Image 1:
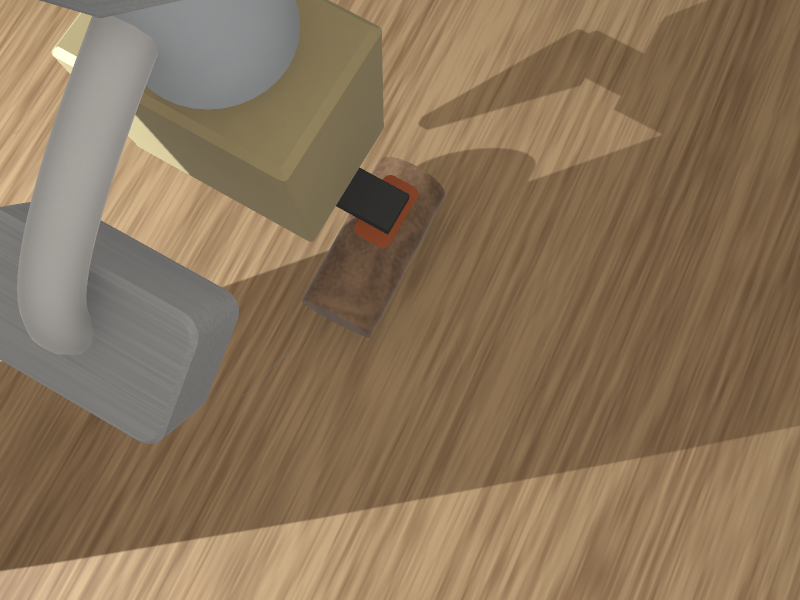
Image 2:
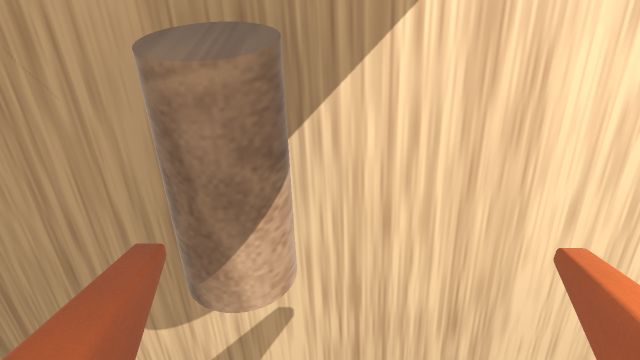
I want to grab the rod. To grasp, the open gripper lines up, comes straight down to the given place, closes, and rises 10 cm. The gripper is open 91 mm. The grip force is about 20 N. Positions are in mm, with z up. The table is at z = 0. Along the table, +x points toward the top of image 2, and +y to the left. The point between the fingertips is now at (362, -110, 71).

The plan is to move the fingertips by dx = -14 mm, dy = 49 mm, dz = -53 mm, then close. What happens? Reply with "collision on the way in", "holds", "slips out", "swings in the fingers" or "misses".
holds

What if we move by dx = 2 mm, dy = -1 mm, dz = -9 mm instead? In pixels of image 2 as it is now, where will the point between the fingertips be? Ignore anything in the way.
(360, 224)

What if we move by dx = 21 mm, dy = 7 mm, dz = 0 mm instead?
(330, 176)
